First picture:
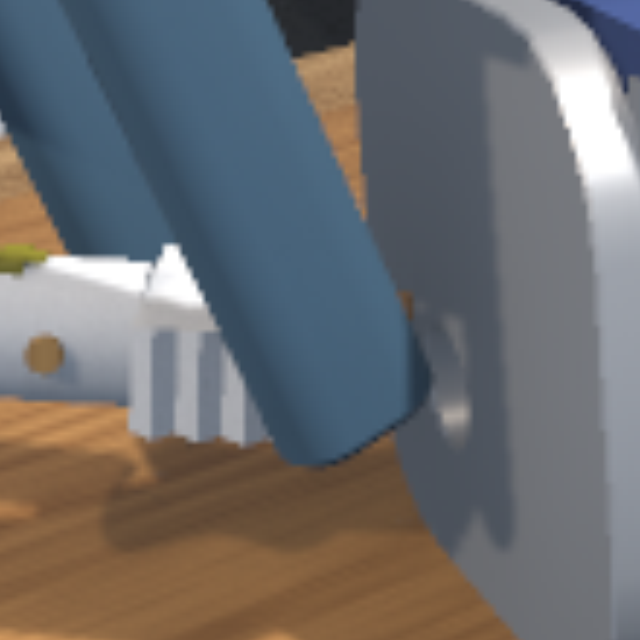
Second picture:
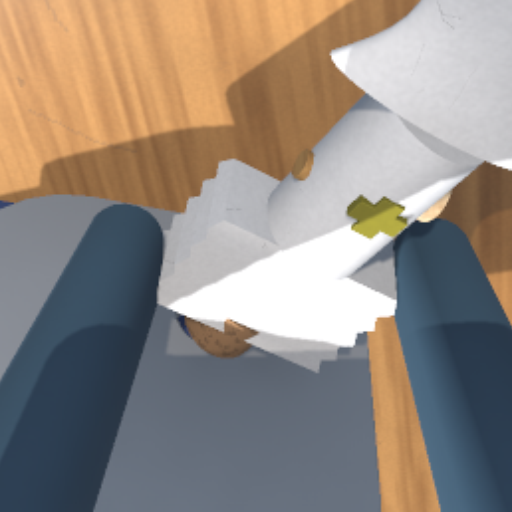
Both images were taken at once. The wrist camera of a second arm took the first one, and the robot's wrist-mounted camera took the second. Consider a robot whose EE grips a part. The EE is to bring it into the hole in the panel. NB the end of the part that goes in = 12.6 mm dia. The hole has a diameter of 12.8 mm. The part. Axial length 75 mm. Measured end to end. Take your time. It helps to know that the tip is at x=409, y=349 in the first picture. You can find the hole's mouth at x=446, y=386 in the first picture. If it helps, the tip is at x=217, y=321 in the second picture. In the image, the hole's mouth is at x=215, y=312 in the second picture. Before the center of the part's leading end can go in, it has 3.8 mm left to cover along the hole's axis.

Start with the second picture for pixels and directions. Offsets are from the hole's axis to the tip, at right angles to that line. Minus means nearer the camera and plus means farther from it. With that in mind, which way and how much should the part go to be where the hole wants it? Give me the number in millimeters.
+5 mm
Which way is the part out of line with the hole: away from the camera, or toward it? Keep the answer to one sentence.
It is out of line toward the camera.
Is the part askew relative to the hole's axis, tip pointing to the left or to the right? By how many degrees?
left, 21°
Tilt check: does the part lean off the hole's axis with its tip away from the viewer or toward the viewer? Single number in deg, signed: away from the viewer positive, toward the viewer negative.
5
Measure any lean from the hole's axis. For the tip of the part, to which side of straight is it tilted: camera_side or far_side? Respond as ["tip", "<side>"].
["tip", "far_side"]
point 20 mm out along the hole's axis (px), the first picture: x=267, y=420
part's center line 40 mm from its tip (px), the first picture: x=36, y=327
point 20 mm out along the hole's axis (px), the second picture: x=236, y=225
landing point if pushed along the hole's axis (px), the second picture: x=213, y=336
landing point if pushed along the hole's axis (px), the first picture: x=442, y=343
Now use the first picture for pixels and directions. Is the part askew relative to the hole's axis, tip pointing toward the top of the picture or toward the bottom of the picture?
down
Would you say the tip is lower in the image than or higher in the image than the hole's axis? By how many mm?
higher, 5 mm
